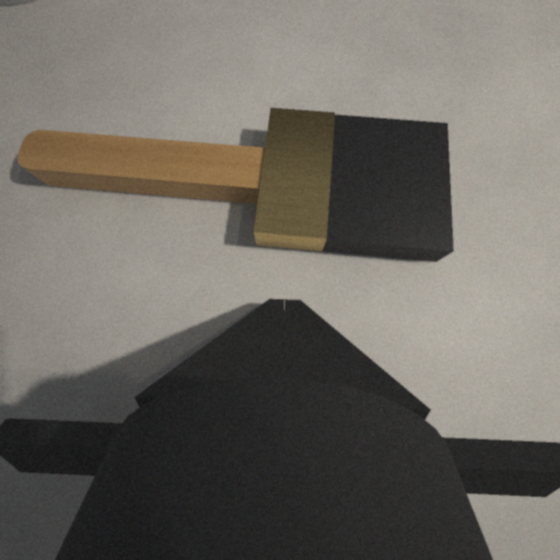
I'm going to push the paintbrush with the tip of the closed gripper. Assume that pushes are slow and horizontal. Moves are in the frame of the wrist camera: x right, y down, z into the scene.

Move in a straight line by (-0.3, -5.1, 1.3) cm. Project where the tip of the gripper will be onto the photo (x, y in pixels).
(277, 178)

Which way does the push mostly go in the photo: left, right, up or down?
up

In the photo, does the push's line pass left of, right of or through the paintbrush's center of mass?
Through it

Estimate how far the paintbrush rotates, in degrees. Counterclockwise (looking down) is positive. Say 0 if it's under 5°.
0

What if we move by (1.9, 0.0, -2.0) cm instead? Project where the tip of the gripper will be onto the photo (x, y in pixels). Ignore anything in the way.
(349, 313)

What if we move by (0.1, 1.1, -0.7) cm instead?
(287, 342)

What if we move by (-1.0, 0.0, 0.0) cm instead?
(257, 307)
